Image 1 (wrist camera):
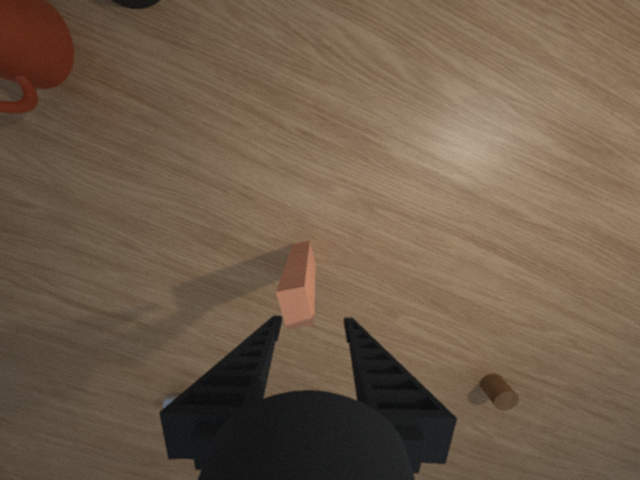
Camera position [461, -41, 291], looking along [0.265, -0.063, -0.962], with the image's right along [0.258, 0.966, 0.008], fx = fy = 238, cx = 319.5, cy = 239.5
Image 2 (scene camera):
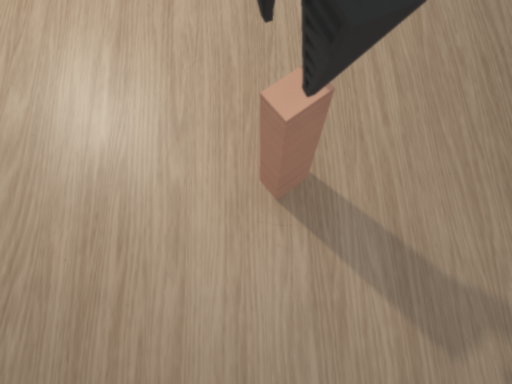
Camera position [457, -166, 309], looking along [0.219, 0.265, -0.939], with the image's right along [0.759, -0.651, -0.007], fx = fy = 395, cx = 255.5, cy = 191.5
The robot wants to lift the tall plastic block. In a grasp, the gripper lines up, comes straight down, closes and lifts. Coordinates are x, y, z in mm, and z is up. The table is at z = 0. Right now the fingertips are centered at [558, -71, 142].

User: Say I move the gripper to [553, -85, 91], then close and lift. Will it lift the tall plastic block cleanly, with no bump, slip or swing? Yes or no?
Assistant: Yes

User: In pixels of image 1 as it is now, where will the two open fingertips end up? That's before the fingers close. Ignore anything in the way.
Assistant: [274, 284] and [321, 286]

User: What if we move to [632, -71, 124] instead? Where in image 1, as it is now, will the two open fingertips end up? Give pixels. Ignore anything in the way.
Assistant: [310, 377] and [361, 379]

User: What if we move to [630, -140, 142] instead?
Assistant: [228, 411] and [282, 412]

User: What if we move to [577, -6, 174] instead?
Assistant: [389, 352] and [462, 354]

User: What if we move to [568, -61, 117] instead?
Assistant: [302, 308] and [355, 309]

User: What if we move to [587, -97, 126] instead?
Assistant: [266, 344] and [319, 345]

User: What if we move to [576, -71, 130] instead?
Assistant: [291, 329] and [347, 330]

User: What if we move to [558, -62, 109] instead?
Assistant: [298, 292] and [350, 294]
